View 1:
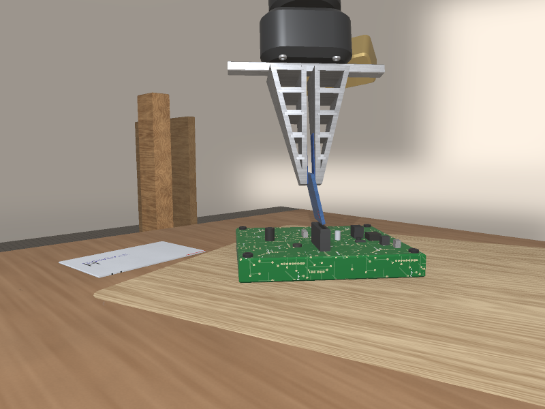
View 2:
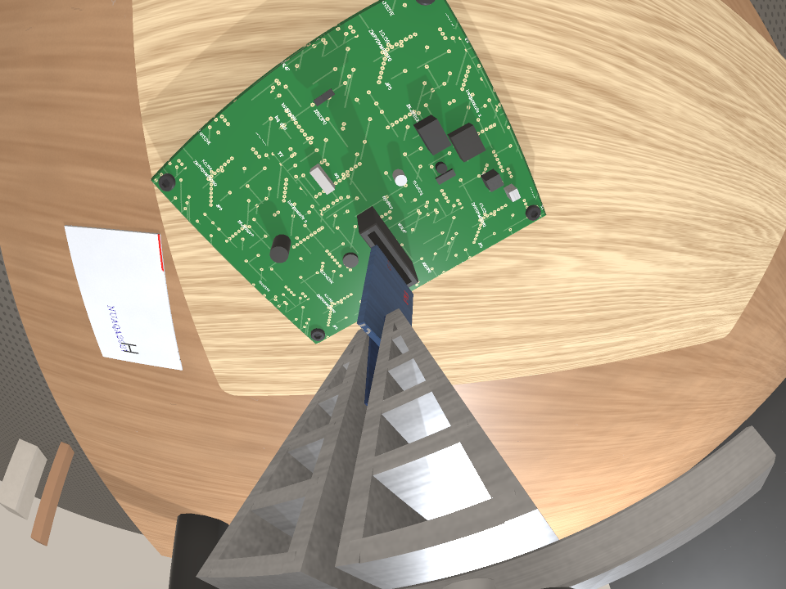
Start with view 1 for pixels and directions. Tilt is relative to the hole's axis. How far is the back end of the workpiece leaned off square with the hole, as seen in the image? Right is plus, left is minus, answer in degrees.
-13°
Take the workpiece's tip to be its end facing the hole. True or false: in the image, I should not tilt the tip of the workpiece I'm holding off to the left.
False
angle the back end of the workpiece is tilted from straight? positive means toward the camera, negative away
+3°
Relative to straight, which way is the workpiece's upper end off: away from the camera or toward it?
Its upper end is off toward the camera.
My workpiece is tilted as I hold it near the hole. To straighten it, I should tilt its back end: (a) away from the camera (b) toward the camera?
a
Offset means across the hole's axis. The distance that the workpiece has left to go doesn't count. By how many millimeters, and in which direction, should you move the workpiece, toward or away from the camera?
2.7 mm away from the camera
